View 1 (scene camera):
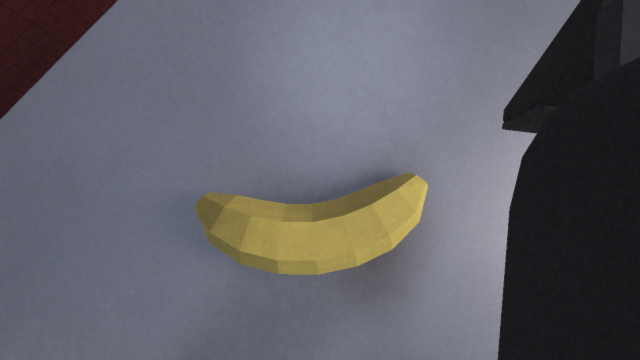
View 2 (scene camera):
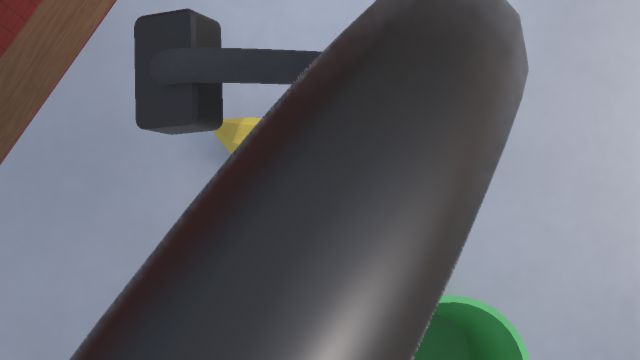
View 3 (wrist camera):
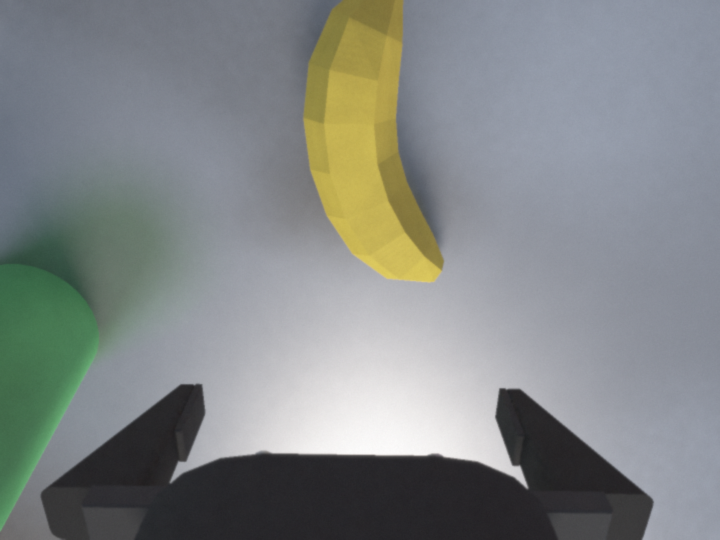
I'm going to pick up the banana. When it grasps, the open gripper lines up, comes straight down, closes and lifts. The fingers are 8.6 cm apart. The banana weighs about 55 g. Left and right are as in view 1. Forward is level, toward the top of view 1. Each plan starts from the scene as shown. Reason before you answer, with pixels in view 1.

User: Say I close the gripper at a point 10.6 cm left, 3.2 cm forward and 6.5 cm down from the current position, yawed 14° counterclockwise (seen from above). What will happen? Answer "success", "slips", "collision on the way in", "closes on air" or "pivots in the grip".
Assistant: Open fingertips: (202, 95) and (220, 275)
Their height above the table: 1.1 cm
Way in: clear.
The fingers overlap it by 1.3 cm from their tips.
They meet a corner or a slope.
That's too steep for friction to hold.
Answer: slips

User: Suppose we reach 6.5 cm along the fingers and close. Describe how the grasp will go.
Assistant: Open fingertips: (428, 348) and (446, 161)
Their height above the table: 1.2 cm
Way in: clear.
Between the pads: nothing. They close 0.4 cm to the side of it.
Answer: The fingers miss it, and close on air.

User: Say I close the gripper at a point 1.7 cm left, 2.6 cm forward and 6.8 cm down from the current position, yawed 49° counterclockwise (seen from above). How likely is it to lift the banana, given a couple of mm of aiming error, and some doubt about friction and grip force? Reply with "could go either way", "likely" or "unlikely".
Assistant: Open fingertips: (337, 131) and (460, 263)
Their height above the table: 0.8 cm
Way in: clear.
The fingers overlap it by 1.6 cm from their tips.
Width at the pads: 2.6 cm
Once gripped, the pads press on it about 10° from head-on.
Weight: about 55 g
Center of mass: (313, 227), 4.3 cm horizontally from the middle of where it's gripped
The pads can hold that.
Answer: likely

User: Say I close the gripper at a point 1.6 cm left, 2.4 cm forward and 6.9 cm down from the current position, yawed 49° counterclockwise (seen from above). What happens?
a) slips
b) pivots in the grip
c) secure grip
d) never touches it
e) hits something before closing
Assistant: Open fingertips: (340, 136) and (463, 268)
Their height above the table: 0.7 cm
Way in: clear.
The fingers overlap it by 1.6 cm from their tips.
Width at the pads: 2.6 cm
Once gripped, the pads press on it about 10° from head-on.
Weight: about 55 g
Center of mass: (313, 227), 4.3 cm horizontally from the middle of where it's gripped
The pads can hold that.
Answer: c

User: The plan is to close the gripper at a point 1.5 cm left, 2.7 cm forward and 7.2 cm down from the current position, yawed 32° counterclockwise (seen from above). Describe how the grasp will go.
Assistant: Open fingertips: (362, 116) and (439, 276)
Their height above the table: 0.5 cm
Way in: clear.
The fingers overlap it by 1.8 cm from their tips.
Width at the pads: 2.6 cm
Once gripped, the pads press on it about 15° from head-on.
Weight: about 55 g
Center of mass: (313, 227), 4.4 cm horizontally from the middle of where it's gripped
The pads can hold that.
Answer: It's held firmly, and lifts cleanly.
